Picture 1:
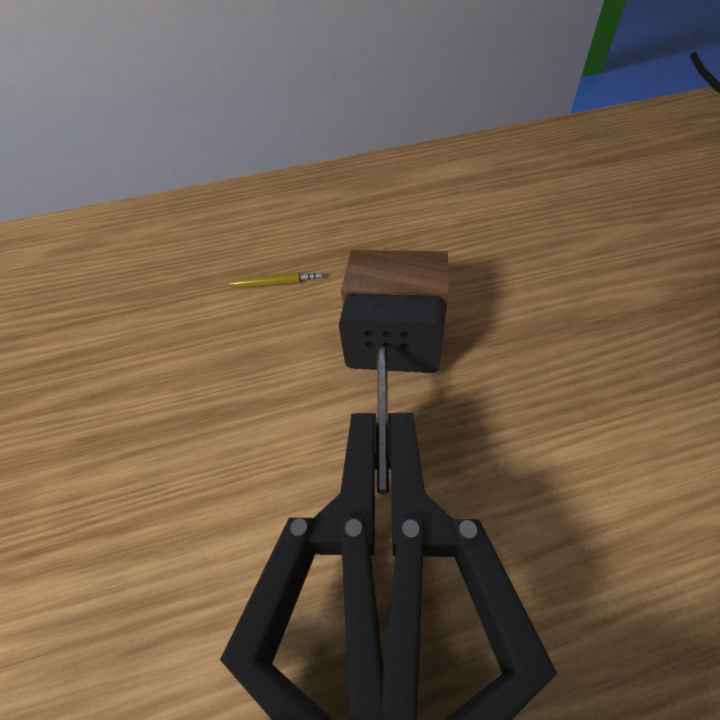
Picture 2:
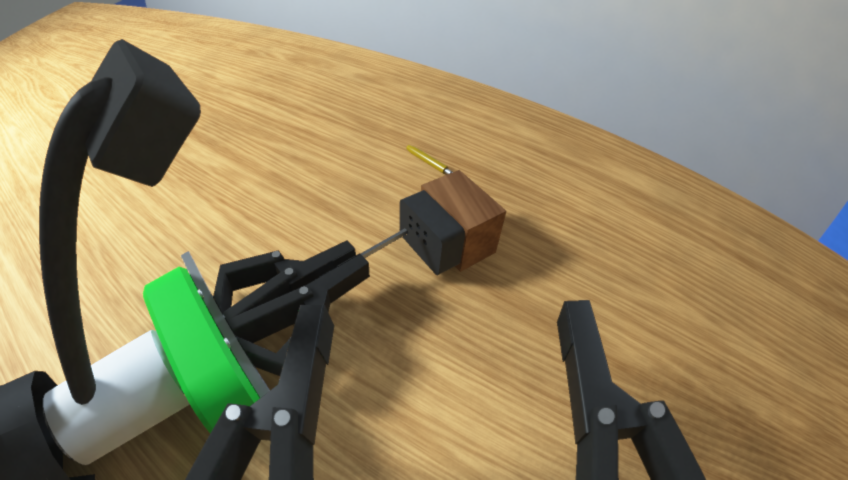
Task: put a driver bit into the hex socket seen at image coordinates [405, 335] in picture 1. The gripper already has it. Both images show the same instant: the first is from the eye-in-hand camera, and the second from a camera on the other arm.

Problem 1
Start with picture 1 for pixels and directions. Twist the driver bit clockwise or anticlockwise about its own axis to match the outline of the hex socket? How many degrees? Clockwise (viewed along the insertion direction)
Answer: Unclear from this view: somewhere between 8° clockwise and 27° anticlockwise. I'd look again from closer, or from another side.
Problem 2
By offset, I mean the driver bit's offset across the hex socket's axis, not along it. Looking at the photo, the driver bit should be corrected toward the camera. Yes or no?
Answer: Yes
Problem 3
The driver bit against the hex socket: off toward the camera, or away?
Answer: away
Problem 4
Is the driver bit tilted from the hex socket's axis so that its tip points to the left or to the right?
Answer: Left
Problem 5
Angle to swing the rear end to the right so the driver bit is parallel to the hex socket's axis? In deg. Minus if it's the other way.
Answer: -6
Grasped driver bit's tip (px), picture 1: (382, 349)
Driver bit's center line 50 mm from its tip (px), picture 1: (382, 464)
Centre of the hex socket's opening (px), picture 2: (425, 233)
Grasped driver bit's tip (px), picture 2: (406, 231)
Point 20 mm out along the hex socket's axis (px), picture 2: (396, 247)
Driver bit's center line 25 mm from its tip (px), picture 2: (371, 250)
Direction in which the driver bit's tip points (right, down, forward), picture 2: [0.76, -0.45, 0.47]
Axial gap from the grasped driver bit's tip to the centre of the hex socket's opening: 0.007 m
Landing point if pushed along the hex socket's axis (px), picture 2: (416, 226)
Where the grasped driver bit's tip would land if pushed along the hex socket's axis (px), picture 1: (383, 336)
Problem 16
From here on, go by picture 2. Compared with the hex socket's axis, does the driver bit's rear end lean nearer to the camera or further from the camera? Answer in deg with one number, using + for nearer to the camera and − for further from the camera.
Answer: 4
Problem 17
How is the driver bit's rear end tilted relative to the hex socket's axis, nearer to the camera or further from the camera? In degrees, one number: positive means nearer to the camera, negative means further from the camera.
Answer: 4
